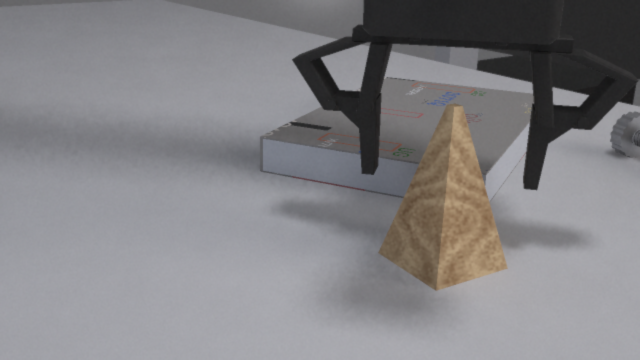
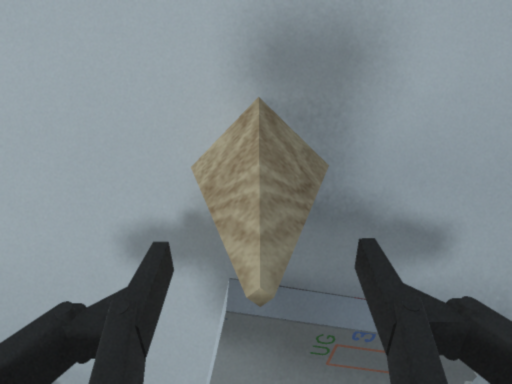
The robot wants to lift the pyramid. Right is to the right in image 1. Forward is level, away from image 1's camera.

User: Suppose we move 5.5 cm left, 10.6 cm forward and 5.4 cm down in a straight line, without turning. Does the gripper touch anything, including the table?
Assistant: Yes.
